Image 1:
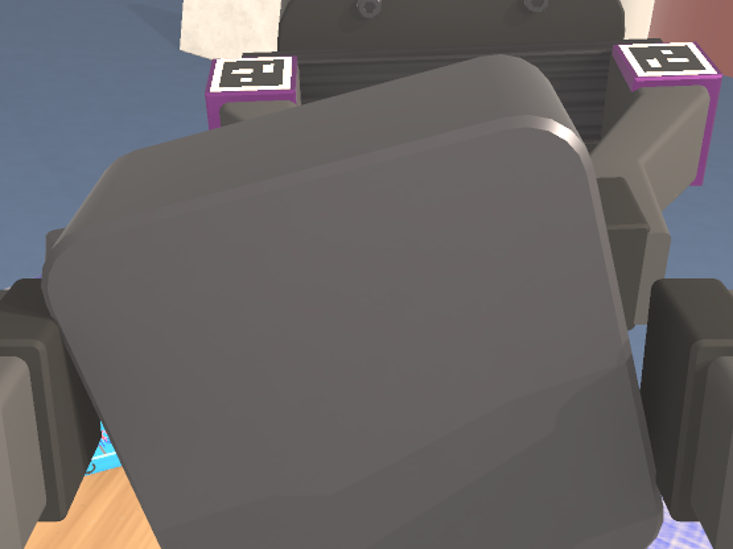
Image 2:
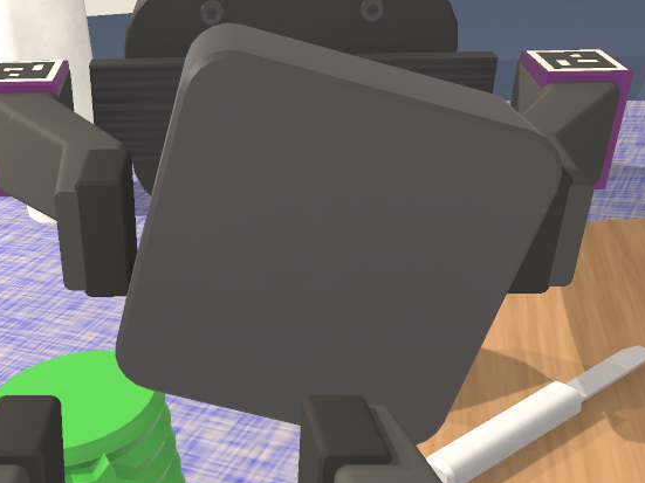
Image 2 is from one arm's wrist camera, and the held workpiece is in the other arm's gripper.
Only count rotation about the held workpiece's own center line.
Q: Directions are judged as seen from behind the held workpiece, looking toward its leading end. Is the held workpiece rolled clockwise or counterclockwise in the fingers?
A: counterclockwise

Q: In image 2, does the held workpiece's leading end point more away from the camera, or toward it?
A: toward

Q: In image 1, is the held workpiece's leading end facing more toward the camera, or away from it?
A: away

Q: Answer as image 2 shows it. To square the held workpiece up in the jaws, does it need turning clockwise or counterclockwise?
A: counterclockwise
